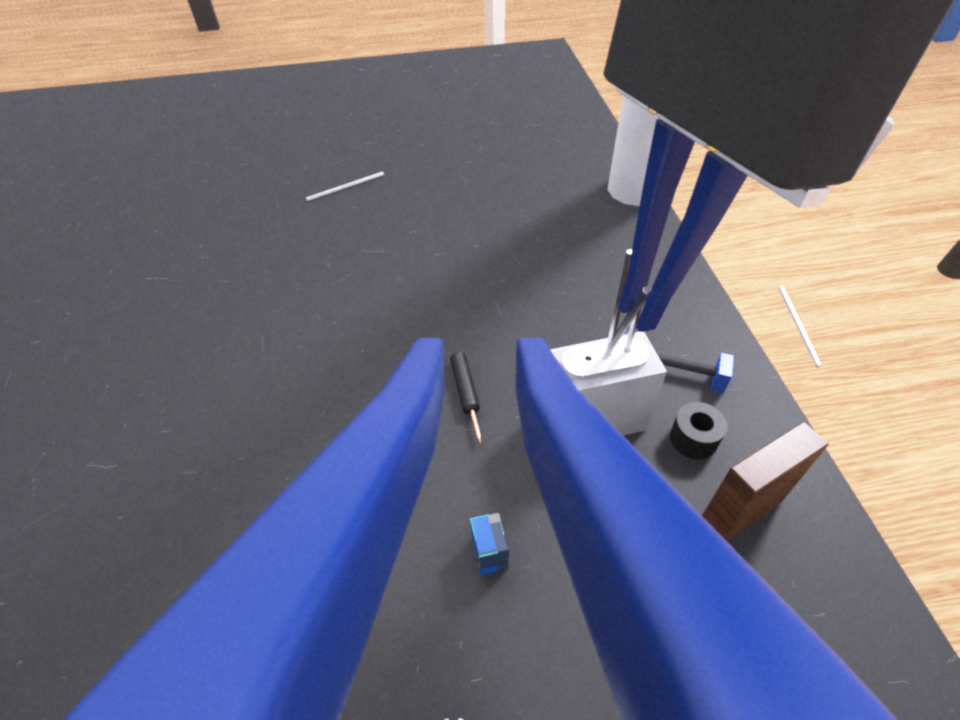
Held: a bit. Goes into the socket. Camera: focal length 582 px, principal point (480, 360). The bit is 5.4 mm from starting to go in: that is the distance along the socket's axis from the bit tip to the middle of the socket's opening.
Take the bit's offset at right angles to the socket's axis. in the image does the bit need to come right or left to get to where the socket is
left

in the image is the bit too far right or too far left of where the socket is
too far right

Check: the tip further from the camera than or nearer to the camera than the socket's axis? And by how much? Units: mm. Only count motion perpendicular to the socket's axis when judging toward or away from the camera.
nearer, 2.1 mm

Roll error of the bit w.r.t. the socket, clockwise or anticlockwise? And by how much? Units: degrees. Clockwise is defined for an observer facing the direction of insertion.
Hard to tell from this view: somewhere between 27° clockwise and 17° anticlockwise. I'd look again from closer, or from another side.

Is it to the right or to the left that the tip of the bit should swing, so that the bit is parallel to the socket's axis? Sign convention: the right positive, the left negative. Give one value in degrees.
8

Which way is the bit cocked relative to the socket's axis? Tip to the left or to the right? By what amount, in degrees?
left, 8°

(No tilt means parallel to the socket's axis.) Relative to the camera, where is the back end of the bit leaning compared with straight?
Toward the camera
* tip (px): (604, 357)
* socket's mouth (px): (588, 358)
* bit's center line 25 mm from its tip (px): (615, 340)
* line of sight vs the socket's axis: 41°
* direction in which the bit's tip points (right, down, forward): [-0.03, 0.37, 0.93]
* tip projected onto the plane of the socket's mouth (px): (603, 364)
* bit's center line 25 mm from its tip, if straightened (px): (610, 327)
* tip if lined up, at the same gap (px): (589, 352)
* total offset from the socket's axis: 9.0 mm
